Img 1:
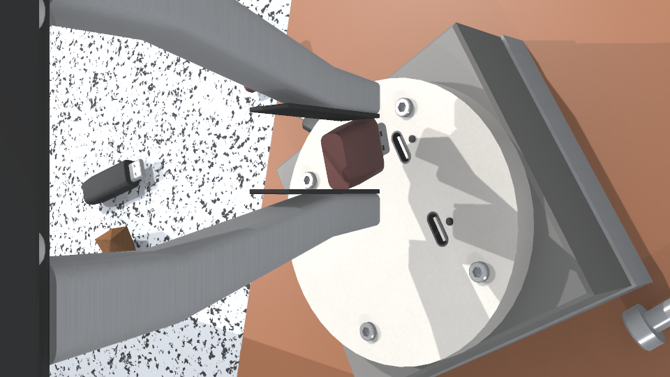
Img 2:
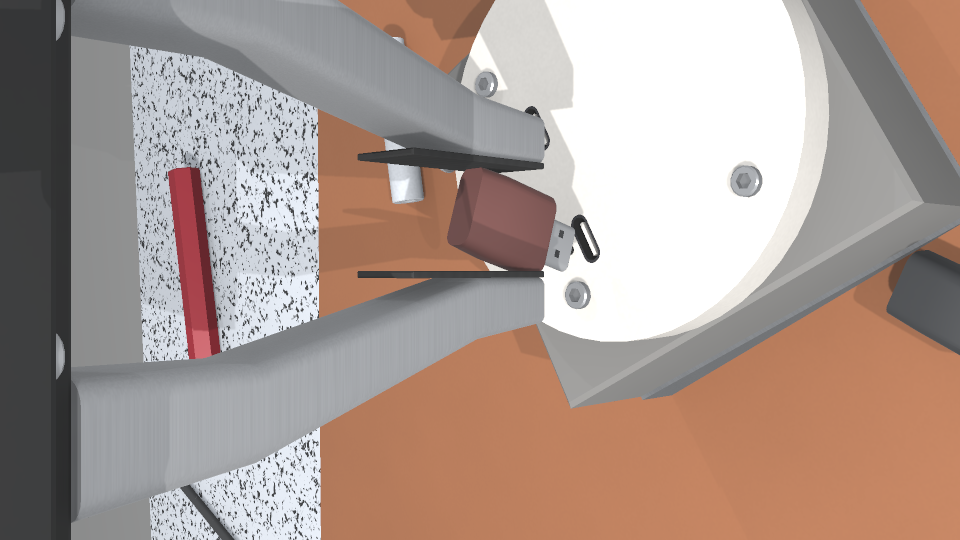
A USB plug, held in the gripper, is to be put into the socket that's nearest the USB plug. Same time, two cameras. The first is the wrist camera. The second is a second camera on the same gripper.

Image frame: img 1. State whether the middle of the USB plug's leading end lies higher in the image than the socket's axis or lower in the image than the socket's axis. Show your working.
Tip at [384, 137], socket at [401, 147]
Gap along the axis ≈ 6.2 mm
Pushed straight in, it lands at [398, 139]
Its miss has a component of 7.6 px up in the image
Scale that way ≈ 3.78 px/mm
Offset = 7.6 / 3.78 = 2.0 mm
So: higher
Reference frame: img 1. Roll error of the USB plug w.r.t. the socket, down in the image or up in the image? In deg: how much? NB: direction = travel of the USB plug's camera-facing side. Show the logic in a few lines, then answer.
Across its tip, its midline runs from [381, 122] to [386, 153]
Matched to the socket, that would run from [375, 124] to [392, 151]
So it's rolled about 29° down in the image
So: down, 29°
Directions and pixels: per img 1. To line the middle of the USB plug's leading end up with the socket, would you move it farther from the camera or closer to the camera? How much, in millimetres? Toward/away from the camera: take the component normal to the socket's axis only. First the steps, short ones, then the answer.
Img 1: tip at [384, 137], socket at [401, 147]
Img 2: tip at [567, 249], socket at [585, 238]
Let g be the gap along the axis, d the offset away from img 1's camera, and s the offset downward in img 1
s ≈ -2.0 mm
In img 1 it looks 4.6 mm out along the axis: 0.6 g + 0.8 d + 0.01 s = 4.6
In img 2 it looks 3.1 mm out along the axis: 0.61 g - 0.79 d - 0.06 s = 3.1
Solving: g = 6.3 mm, d = 1.1 mm
So: closer, 1.1 mm
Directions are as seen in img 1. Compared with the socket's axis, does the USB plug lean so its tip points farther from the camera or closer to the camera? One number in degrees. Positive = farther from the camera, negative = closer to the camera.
10
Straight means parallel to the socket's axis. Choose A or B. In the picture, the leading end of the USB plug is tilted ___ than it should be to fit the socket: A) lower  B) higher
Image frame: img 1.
B
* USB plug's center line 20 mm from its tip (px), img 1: [344, 157]
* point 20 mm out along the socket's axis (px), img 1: [351, 143]
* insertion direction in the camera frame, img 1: [0.67, 0.01, 0.75]
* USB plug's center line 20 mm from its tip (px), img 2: [483, 213]
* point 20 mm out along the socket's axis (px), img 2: [512, 237]
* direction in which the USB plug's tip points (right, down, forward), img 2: [0.75, 0.29, 0.59]
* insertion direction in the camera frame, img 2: [0.69, -0.01, 0.72]
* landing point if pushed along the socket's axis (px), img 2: [589, 250]
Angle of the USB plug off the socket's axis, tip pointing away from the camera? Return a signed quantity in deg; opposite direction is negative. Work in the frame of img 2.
-9
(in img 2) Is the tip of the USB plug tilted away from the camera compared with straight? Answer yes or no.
no
